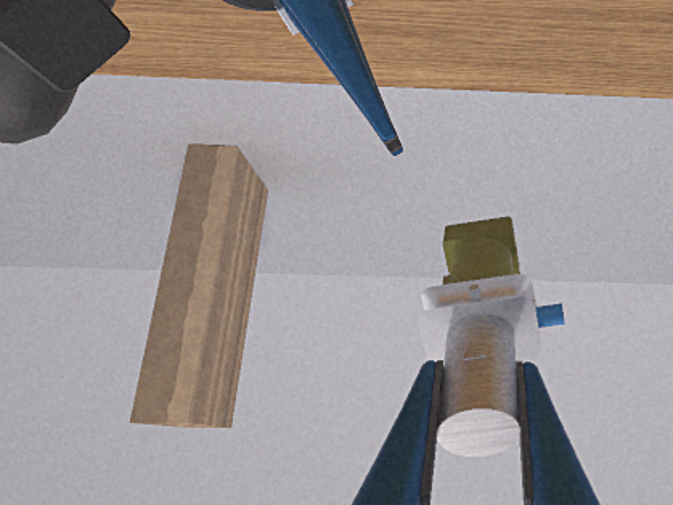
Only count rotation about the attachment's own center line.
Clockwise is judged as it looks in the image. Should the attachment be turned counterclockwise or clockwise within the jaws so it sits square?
clockwise
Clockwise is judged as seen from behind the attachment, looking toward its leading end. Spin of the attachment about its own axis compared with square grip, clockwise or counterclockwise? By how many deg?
counterclockwise, 10.7°
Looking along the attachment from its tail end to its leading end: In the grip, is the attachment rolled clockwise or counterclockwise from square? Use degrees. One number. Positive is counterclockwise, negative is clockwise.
10.7
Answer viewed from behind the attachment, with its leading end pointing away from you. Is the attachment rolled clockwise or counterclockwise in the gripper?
counterclockwise
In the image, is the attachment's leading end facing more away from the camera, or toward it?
away
